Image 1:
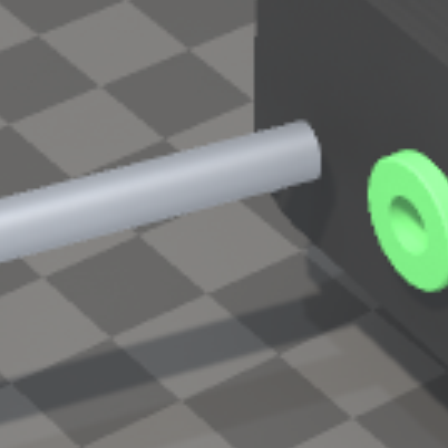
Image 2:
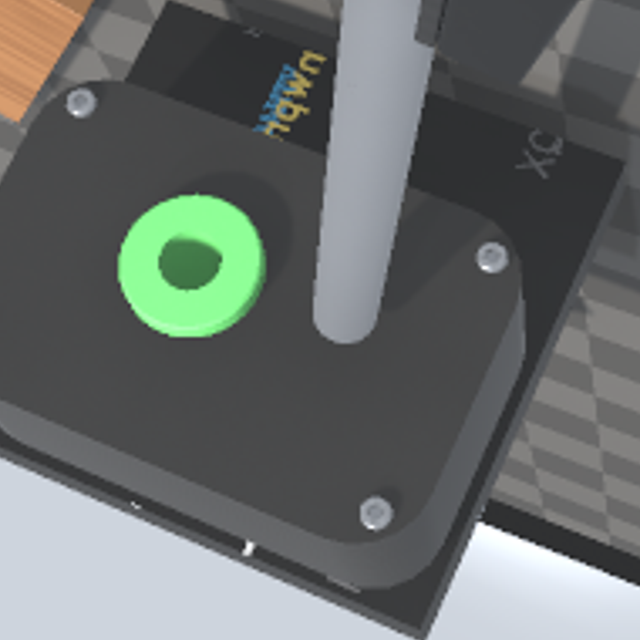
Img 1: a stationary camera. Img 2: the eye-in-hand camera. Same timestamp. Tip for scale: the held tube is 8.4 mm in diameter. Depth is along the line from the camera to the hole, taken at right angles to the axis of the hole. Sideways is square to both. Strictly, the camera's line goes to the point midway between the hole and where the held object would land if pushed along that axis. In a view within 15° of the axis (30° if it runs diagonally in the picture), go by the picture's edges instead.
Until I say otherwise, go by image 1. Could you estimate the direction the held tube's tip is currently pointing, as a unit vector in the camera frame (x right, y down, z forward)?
[0.91, -0.26, 0.32]
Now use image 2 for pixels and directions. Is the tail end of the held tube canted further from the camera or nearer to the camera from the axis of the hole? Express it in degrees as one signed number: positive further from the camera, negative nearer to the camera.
-7
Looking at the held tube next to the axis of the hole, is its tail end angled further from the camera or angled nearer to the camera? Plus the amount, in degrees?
nearer, 7°
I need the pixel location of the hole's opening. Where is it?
(189, 260)
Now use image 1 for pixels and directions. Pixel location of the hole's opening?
(408, 225)
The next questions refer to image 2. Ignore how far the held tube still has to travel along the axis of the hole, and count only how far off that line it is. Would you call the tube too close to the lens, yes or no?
Yes
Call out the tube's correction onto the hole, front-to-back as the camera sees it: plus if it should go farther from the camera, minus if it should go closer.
+15 mm
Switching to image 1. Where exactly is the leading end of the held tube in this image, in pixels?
(308, 149)
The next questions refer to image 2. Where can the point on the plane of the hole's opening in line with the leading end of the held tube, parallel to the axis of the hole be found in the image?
(345, 314)
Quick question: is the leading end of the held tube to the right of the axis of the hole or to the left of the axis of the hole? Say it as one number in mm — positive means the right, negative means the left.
+16
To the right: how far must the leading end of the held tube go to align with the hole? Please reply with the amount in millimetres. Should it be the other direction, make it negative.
-16
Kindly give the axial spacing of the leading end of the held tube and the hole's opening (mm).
1 mm
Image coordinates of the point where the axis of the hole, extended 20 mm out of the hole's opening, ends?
(161, 200)
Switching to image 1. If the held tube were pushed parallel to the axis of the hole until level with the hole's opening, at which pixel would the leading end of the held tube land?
(313, 147)
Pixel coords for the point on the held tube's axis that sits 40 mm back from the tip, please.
(42, 219)
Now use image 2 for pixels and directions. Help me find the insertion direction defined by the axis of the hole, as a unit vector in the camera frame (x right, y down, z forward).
[0.14, 0.35, 0.93]
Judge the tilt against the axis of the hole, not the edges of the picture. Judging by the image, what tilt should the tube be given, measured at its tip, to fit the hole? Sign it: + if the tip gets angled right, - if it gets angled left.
6°
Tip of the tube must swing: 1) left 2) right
2
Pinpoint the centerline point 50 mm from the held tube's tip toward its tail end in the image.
(365, 178)
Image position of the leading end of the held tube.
(344, 312)
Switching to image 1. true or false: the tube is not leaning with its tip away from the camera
true
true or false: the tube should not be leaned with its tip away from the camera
false
